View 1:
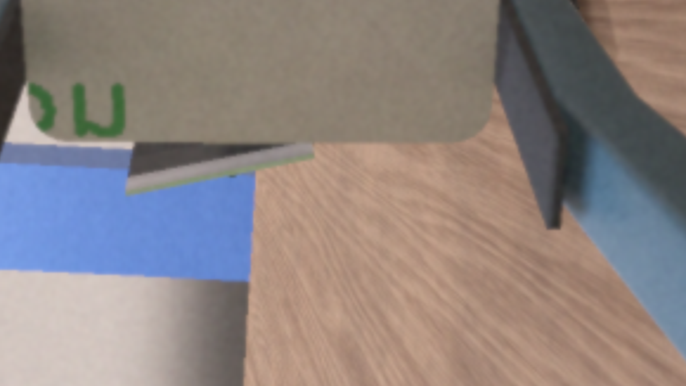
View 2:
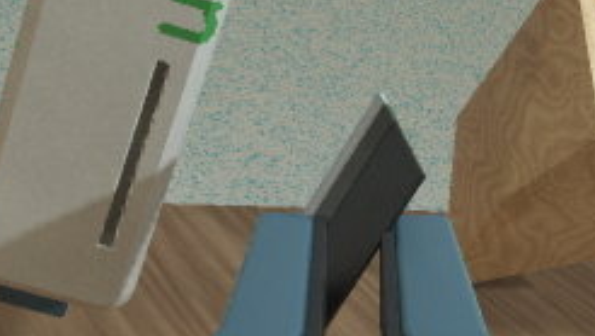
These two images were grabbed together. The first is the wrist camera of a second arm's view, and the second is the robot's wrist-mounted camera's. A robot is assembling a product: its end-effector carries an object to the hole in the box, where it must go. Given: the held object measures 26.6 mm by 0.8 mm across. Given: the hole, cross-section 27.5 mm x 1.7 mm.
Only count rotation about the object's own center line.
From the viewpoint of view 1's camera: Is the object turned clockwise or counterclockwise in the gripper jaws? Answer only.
Counterclockwise
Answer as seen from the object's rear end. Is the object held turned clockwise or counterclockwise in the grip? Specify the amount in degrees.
31.0 degrees clockwise
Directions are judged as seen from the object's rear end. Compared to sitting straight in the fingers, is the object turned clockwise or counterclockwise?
Clockwise
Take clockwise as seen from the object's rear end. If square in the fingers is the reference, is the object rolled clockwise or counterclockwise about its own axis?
Clockwise
